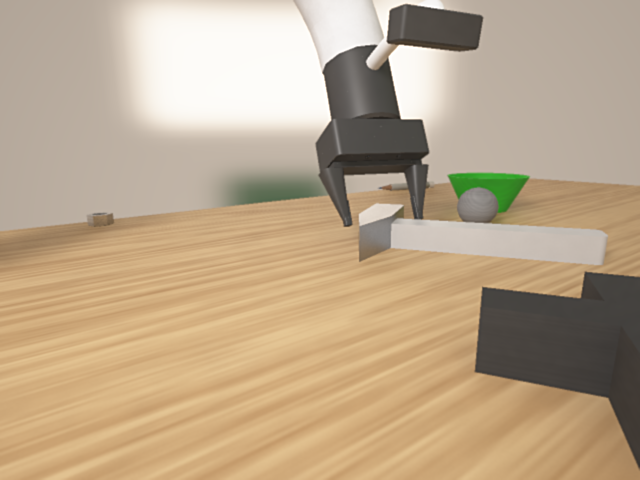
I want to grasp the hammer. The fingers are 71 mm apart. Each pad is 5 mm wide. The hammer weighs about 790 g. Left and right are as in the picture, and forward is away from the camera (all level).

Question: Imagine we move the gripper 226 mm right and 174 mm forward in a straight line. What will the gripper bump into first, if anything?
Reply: The hammer
